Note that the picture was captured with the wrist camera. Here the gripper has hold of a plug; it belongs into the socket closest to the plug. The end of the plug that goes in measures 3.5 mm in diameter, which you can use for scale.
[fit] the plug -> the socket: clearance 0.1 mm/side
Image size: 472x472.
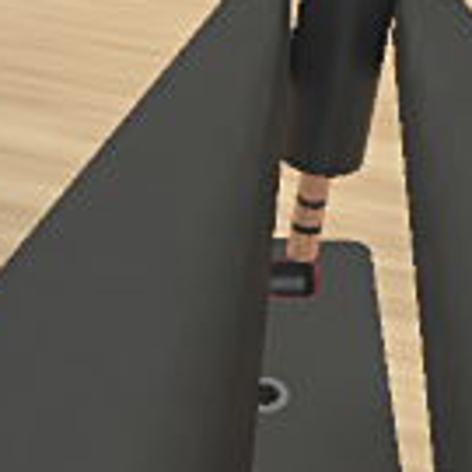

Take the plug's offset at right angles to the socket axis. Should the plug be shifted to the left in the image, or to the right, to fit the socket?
It should be shifted to the left.
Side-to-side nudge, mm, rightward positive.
-3 mm
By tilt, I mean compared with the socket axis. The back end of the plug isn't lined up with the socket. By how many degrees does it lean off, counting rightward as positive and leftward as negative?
+5°
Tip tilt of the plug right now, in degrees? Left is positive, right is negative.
+5°
